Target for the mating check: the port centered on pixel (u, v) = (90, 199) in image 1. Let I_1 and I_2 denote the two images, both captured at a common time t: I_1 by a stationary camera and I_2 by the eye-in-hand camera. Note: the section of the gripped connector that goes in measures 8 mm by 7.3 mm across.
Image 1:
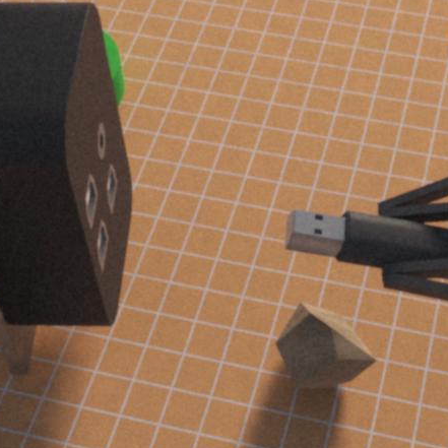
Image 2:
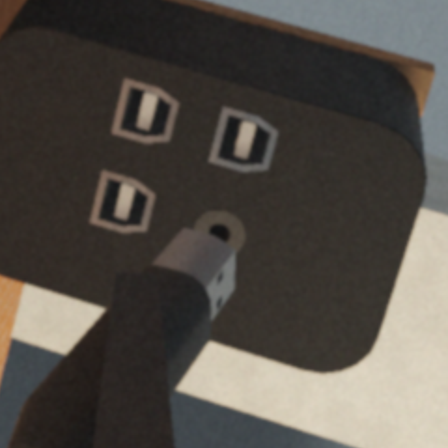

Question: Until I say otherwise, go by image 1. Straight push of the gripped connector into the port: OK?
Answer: Not yet. Tilt the gripped connector's rear end 9° up in the image and 12° towards the camera, pivoting on its leading end. Roll it 12° clockwise, as seen from its rear end. Move the gripped connector 6 mm up in the image and 2 mm away from the camera. Then push it straight in.
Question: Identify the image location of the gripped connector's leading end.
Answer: (289, 226)
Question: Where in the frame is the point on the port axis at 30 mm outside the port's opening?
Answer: (222, 200)
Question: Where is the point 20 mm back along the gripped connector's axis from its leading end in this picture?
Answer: (374, 241)
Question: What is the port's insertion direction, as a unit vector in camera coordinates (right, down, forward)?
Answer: [-1.00, -0.01, 0.03]
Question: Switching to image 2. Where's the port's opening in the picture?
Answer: (244, 142)
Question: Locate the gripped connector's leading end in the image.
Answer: (209, 261)
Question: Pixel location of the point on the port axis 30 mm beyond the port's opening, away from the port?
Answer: (226, 240)
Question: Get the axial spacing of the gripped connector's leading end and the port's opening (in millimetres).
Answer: 45
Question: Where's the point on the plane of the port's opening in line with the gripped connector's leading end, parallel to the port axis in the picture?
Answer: (239, 109)
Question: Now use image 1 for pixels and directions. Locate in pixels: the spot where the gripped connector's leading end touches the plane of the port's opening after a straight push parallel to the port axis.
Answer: (89, 224)
